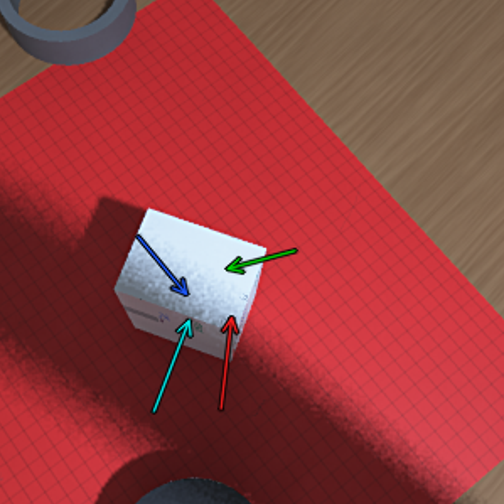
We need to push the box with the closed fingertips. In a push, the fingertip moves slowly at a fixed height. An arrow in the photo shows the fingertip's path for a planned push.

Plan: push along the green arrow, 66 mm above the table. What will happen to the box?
It slides along with almost no turn.
